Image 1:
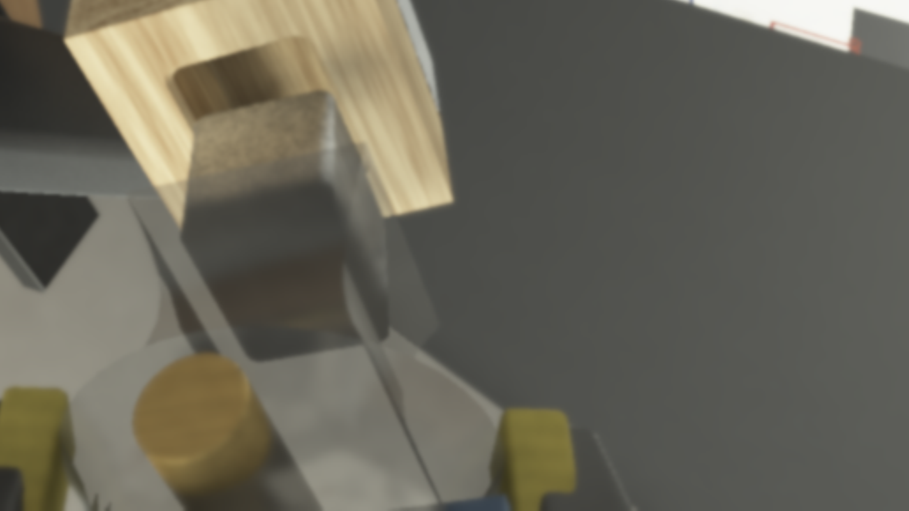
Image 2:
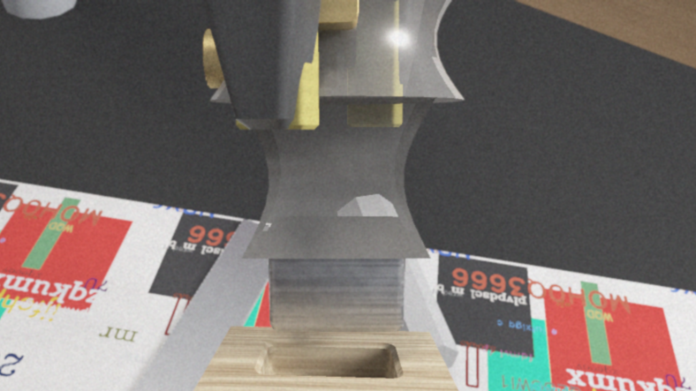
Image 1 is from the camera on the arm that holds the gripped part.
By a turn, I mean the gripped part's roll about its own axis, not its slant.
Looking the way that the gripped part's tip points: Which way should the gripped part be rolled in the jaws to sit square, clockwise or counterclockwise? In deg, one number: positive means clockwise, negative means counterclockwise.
20
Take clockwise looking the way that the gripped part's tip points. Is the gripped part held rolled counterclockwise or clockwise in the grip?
Counterclockwise
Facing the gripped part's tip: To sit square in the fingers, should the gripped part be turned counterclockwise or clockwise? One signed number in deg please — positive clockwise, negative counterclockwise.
-20
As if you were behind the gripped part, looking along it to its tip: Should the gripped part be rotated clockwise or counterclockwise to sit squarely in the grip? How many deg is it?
20° clockwise
